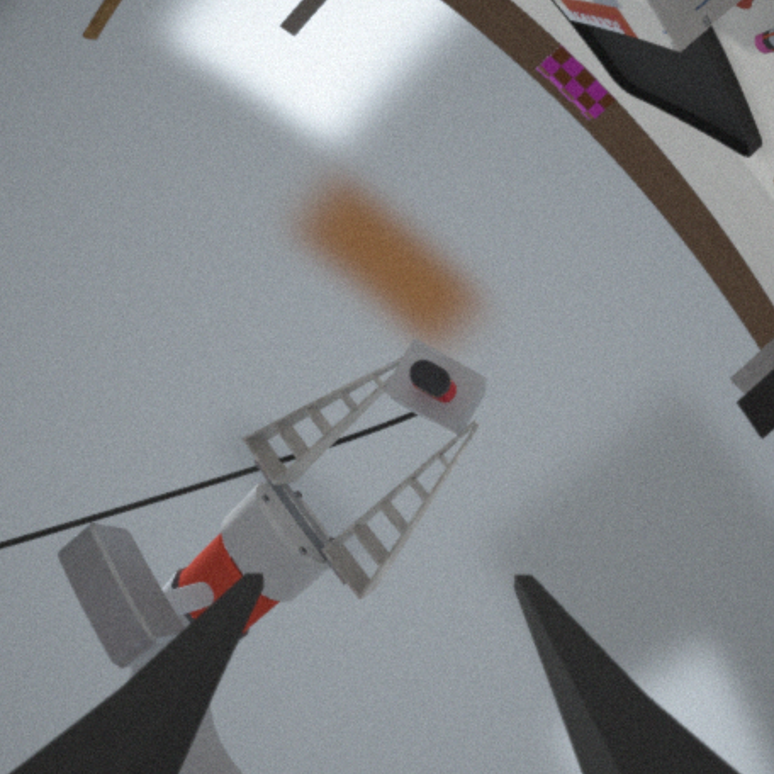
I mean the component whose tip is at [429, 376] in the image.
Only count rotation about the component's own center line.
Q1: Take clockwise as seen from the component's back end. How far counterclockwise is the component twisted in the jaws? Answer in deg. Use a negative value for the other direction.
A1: -20
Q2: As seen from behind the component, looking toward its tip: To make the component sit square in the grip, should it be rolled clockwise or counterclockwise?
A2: Counterclockwise
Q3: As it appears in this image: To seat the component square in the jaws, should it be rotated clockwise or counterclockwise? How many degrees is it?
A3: 20° clockwise
